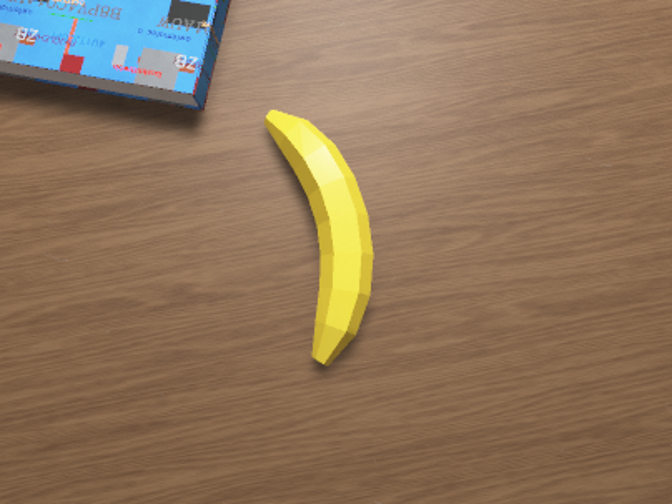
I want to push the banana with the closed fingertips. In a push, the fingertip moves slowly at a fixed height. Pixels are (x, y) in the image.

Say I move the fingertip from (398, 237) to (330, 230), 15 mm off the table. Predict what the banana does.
It slides, and turns clockwise by about 15° (seen from above).
